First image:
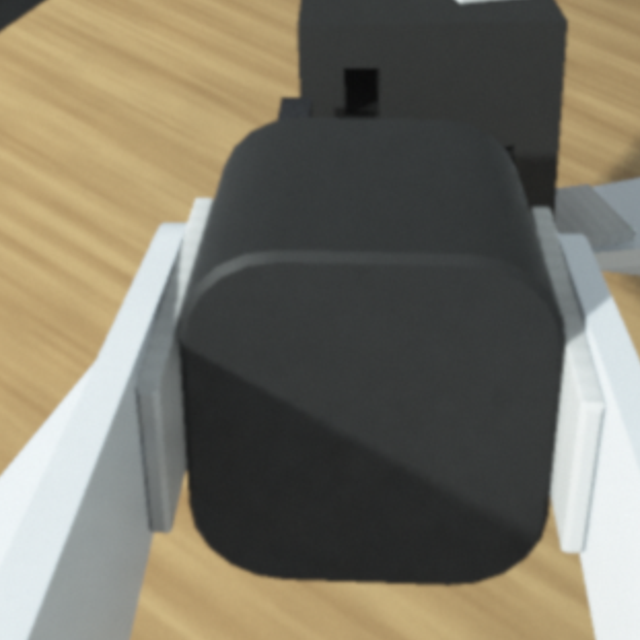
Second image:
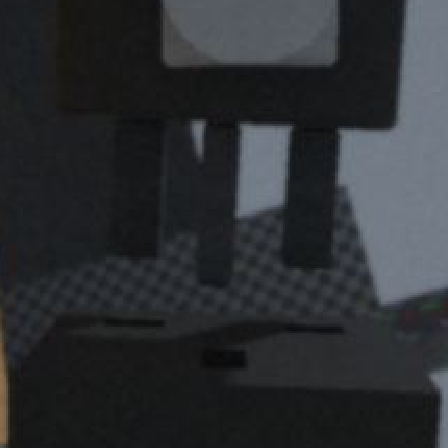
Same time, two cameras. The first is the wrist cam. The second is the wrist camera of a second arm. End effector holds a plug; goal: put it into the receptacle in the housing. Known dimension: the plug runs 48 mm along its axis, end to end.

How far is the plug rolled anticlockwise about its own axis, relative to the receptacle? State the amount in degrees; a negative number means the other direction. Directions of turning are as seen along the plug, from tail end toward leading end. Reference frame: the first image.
-1

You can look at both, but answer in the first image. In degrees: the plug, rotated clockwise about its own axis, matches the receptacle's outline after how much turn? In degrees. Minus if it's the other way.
-1

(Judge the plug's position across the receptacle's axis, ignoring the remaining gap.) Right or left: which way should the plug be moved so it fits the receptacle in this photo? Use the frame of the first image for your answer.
right

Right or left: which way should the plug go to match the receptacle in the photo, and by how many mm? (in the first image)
Right, 9.1 mm

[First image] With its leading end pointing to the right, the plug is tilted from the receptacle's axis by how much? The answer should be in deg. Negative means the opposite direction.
1

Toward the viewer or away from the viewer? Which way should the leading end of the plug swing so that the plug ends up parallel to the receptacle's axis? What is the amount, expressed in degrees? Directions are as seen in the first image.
1° toward

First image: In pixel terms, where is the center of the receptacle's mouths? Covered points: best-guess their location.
(429, 162)

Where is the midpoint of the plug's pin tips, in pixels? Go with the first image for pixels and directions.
(367, 192)

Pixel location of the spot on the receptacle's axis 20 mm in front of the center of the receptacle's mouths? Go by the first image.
(441, 236)

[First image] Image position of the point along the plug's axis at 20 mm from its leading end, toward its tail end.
(367, 271)

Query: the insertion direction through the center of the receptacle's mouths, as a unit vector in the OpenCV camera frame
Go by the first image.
[0.03, -0.38, 0.92]

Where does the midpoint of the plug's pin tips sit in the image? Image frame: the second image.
(217, 272)

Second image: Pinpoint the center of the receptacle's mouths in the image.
(224, 343)

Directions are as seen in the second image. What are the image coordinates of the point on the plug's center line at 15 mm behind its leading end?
(224, 145)

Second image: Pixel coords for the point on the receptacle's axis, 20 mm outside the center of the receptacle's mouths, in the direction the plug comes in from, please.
(230, 163)

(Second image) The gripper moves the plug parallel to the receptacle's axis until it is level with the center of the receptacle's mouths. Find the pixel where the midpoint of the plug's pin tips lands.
(215, 326)

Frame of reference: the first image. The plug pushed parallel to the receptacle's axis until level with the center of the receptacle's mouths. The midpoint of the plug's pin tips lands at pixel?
(366, 170)

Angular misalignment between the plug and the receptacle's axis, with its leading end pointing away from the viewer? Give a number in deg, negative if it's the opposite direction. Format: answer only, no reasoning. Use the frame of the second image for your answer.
-1

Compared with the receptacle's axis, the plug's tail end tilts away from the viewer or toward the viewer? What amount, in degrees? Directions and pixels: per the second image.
1° away
